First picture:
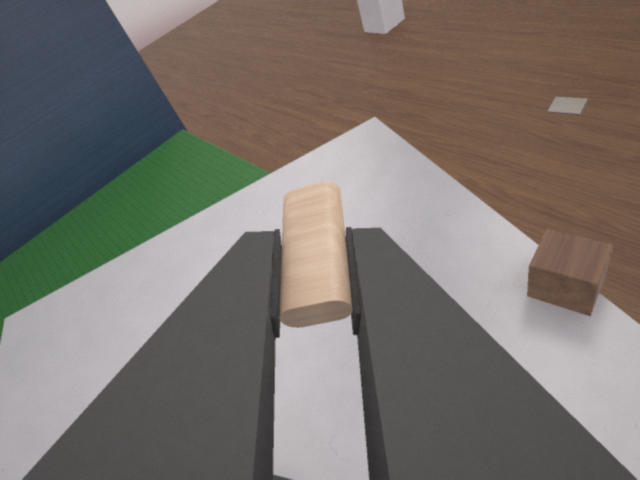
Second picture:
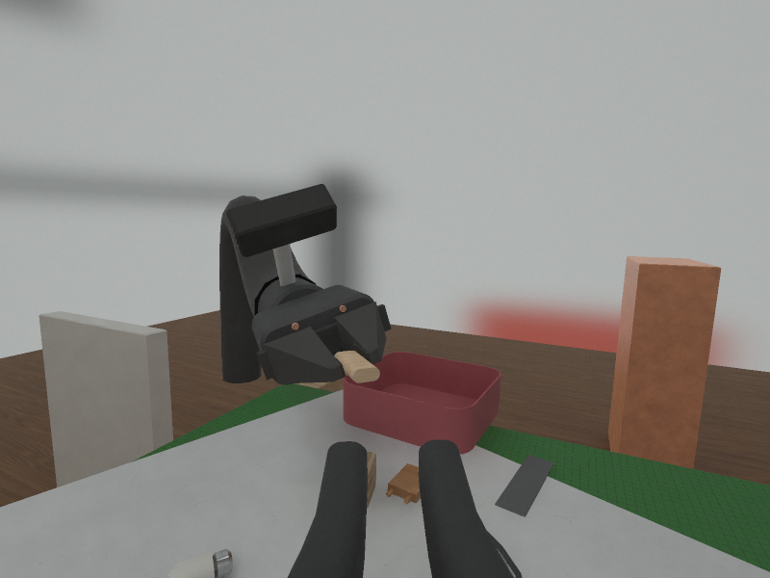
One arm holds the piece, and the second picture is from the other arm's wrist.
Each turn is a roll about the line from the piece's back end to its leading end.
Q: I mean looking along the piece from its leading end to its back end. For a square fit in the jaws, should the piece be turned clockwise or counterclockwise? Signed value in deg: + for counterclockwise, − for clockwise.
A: 17
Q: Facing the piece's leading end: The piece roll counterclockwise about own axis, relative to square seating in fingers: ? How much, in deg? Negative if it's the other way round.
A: -17
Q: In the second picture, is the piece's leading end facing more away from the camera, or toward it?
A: toward
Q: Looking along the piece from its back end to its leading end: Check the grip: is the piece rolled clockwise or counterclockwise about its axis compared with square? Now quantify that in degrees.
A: counterclockwise, 17 deg
